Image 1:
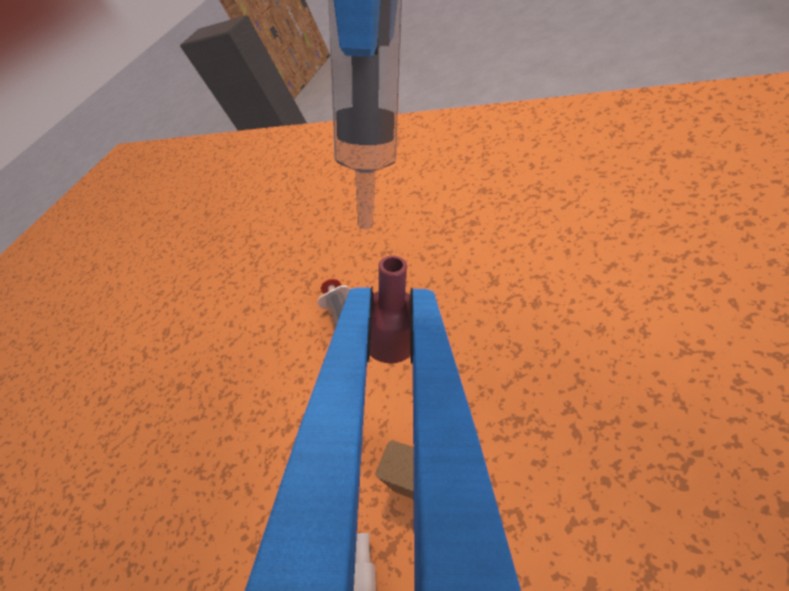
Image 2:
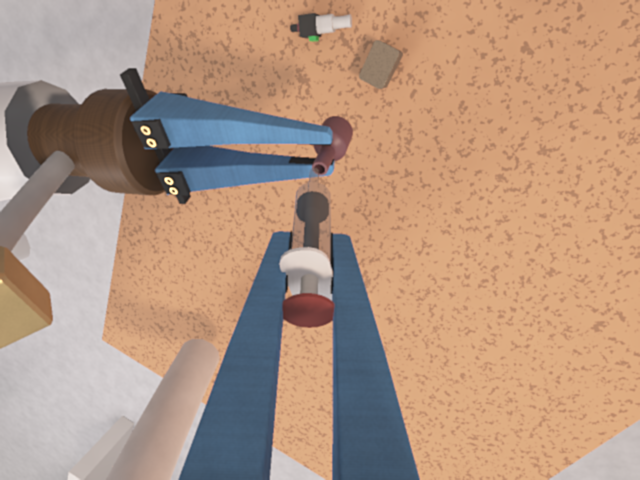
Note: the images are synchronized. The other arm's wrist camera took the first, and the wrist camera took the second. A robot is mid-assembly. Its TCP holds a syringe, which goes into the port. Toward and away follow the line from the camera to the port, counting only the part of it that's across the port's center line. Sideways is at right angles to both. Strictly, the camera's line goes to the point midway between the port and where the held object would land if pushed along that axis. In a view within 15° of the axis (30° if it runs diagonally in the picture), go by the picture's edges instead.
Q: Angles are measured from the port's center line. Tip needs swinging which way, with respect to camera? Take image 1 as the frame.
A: Away from the camera.
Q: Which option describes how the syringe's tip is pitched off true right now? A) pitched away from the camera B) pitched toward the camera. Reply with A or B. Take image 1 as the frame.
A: B
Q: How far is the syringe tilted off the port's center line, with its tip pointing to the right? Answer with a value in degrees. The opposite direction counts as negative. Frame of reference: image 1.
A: -0.8
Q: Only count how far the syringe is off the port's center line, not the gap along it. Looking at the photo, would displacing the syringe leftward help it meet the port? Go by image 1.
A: No
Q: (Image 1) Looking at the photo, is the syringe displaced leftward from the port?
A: Yes
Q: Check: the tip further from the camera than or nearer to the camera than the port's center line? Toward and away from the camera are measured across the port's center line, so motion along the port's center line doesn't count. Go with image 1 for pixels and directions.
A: Further
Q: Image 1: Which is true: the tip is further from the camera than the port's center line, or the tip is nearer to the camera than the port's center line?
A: Further
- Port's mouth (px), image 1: [392, 264]
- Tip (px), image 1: [365, 226]
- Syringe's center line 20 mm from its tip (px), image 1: [365, 158]
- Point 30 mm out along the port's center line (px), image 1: [395, 184]
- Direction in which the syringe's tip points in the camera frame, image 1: [-0.04, 0.83, 0.56]
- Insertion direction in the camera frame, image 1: [-0.03, 0.66, 0.75]
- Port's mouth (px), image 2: [319, 169]
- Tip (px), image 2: [314, 171]
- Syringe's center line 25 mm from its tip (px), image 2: [312, 202]
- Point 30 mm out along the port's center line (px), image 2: [303, 203]
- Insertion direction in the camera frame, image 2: [0.27, -0.71, 0.66]
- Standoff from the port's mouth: 14 mm
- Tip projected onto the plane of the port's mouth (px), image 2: [321, 156]
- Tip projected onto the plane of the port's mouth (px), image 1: [366, 259]
